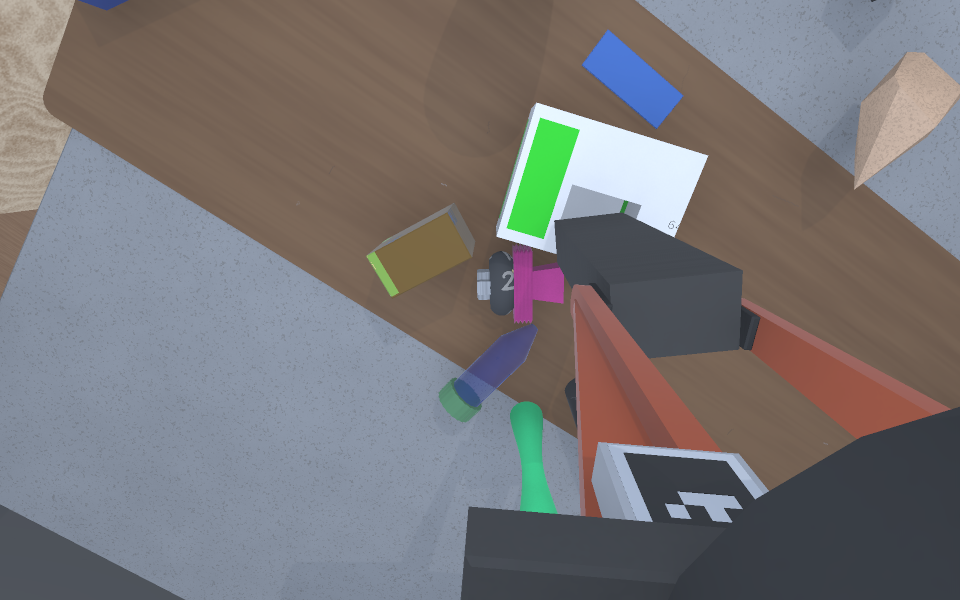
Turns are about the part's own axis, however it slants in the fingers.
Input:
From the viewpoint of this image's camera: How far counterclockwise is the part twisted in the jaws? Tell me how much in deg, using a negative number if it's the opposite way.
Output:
11.4

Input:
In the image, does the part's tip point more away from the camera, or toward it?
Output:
Away

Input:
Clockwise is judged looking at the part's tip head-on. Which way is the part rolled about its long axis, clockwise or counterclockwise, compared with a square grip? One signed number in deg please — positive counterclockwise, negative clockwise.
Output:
-11.4
